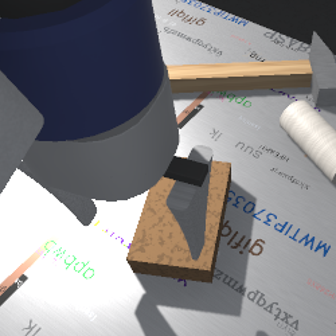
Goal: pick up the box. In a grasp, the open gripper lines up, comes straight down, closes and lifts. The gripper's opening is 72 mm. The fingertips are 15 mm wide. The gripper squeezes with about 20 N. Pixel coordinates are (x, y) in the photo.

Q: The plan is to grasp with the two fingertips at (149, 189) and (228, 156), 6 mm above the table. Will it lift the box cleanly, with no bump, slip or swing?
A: No
